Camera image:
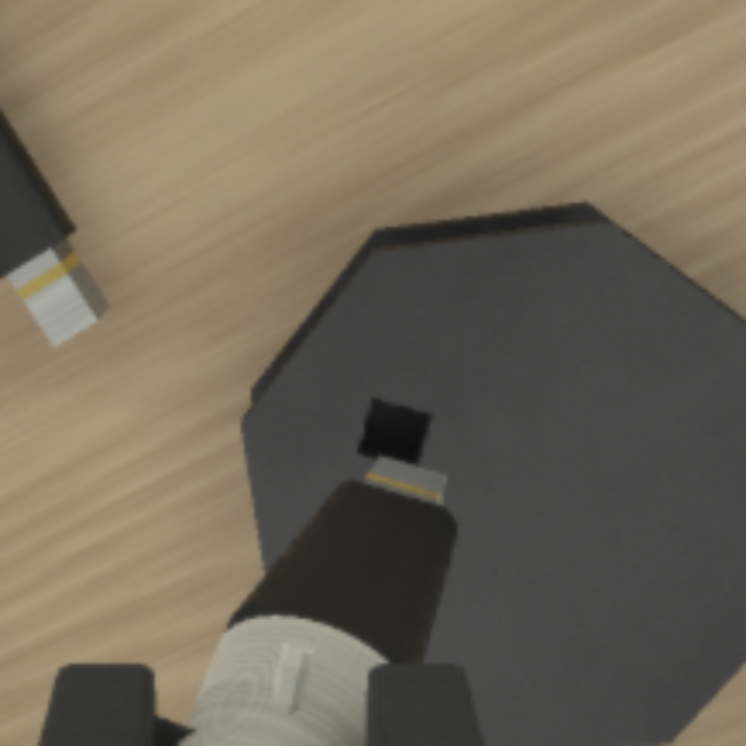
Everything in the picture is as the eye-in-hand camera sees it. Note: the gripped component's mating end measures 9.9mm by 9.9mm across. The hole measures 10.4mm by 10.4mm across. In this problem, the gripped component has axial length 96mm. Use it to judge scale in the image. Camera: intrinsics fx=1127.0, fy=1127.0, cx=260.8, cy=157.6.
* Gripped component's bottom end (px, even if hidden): (406, 498)
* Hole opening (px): (394, 435)
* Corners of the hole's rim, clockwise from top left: (372, 399), (432, 415), (416, 471), (357, 455)
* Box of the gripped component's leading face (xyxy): [368, 457, 446, 539]
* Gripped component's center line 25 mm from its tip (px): (378, 553)
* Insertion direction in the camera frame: [0.10, -0.14, 0.99]
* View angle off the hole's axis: 22 deg
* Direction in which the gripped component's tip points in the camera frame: [0.26, 0.02, 0.96]
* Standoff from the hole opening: 30.9 mm
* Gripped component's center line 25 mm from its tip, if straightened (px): (411, 587)
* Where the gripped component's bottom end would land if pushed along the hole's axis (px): (402, 419)
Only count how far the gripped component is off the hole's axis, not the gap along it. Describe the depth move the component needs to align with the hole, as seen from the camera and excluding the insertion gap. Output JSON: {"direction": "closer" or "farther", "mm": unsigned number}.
{"direction": "farther", "mm": 2.8}
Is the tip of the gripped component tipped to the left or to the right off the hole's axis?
Right
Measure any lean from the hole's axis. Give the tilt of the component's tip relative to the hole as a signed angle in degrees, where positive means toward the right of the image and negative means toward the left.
+9°
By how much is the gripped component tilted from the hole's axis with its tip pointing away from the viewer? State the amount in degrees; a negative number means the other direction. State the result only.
10
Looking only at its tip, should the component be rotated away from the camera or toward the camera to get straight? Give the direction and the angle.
Toward the camera, 10°
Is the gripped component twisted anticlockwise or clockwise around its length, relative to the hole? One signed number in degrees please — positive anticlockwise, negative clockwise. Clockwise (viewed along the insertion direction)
3
